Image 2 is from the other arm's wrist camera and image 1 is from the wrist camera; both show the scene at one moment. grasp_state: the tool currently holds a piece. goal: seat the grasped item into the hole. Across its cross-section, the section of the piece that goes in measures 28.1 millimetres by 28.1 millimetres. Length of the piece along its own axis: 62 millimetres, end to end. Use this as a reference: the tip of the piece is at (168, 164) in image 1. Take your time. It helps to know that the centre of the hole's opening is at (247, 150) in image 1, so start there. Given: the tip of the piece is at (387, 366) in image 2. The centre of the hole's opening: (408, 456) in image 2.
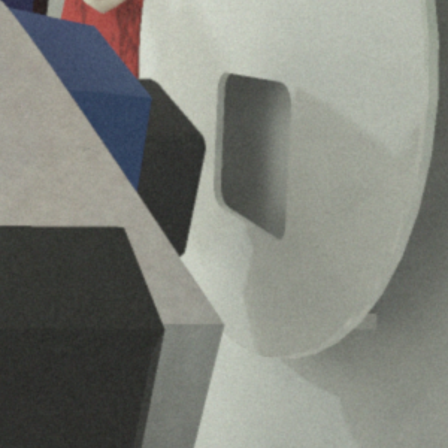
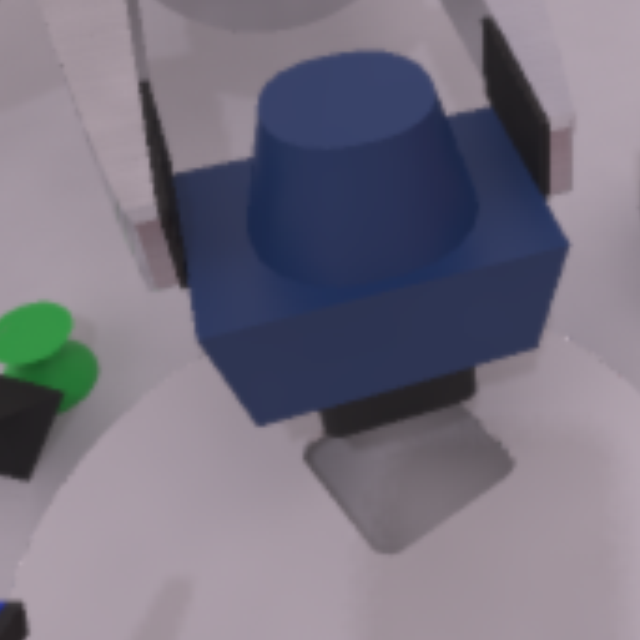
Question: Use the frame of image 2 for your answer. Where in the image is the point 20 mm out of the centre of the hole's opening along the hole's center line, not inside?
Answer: (399, 392)

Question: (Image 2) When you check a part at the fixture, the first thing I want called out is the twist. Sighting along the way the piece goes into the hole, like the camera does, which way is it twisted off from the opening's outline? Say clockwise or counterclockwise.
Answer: clockwise

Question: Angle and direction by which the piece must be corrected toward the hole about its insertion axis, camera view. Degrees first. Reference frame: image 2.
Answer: 19.7° counterclockwise

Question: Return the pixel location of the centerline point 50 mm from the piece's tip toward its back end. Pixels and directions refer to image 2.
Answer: (356, 156)

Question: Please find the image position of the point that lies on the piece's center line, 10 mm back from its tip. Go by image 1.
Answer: (120, 165)

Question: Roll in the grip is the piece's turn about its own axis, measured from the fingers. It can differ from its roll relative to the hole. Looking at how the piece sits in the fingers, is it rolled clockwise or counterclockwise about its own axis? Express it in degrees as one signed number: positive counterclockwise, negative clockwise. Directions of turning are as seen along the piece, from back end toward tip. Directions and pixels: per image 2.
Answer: 0.0

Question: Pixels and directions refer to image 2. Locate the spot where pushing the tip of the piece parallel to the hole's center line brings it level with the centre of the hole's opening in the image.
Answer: (396, 429)

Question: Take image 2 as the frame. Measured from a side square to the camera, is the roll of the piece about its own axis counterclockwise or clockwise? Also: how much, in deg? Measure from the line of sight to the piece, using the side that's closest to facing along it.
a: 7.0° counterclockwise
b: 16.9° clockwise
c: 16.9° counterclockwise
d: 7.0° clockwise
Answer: a

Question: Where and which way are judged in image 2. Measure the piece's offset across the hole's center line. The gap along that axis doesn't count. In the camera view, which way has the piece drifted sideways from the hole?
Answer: To the left

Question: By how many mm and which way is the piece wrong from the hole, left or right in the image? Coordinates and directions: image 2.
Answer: 1.6 mm left

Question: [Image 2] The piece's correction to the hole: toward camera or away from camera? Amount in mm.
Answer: Toward camera, 6.8 mm.

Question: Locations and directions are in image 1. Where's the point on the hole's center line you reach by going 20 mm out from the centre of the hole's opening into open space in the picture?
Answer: (155, 149)

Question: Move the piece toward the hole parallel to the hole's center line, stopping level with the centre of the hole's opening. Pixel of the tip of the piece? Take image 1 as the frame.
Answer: (263, 164)

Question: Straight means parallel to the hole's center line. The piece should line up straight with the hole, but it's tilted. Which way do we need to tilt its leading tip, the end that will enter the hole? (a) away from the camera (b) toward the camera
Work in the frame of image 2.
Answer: a

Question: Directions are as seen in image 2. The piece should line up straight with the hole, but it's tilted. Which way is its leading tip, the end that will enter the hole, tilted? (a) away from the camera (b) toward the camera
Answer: b
